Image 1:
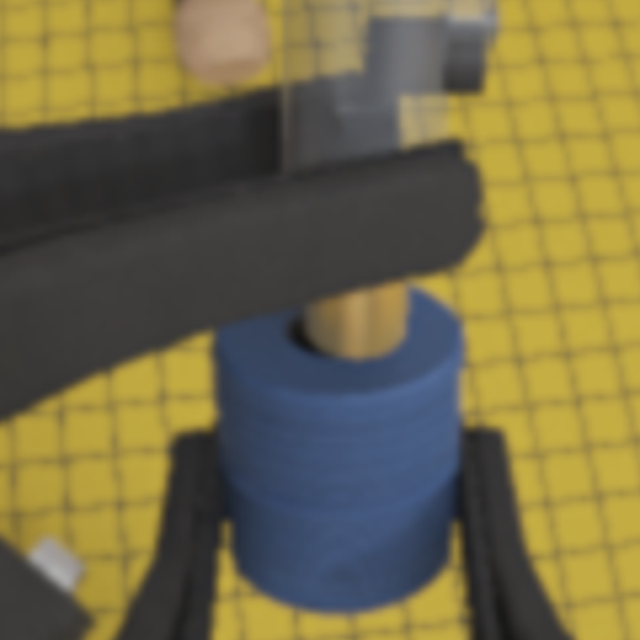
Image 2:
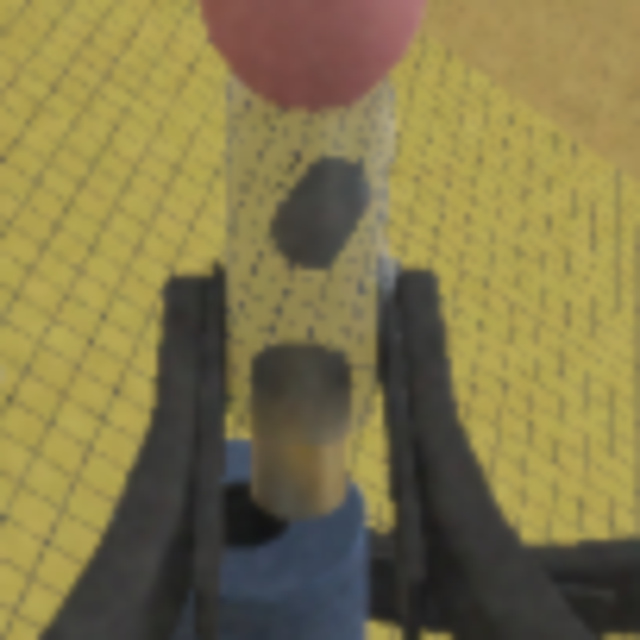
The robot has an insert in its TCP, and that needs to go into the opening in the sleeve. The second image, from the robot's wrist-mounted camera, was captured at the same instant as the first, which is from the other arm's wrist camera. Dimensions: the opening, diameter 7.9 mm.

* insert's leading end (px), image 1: (356, 332)
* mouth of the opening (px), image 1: (338, 329)
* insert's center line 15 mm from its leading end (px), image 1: (362, 156)
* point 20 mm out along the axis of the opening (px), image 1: (335, 97)
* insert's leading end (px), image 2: (298, 490)
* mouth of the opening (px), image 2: (240, 513)
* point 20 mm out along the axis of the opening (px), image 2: (226, 303)
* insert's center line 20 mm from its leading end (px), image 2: (304, 271)
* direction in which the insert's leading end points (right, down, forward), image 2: [-0.01, 0.90, 0.44]
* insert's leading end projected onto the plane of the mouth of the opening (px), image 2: (299, 513)
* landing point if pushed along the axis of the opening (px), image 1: (356, 358)
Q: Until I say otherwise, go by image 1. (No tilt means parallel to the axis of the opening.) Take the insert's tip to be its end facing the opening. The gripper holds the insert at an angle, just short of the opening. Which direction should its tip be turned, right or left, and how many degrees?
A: Right, 2 degrees
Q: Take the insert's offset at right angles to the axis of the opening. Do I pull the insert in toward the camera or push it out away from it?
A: Push it out away from the camera, 5 mm.
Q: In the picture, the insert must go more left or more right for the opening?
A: More left
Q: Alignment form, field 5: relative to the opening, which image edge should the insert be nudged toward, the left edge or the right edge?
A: Left edge
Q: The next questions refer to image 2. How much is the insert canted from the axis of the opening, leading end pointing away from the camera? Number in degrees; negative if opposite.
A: -1
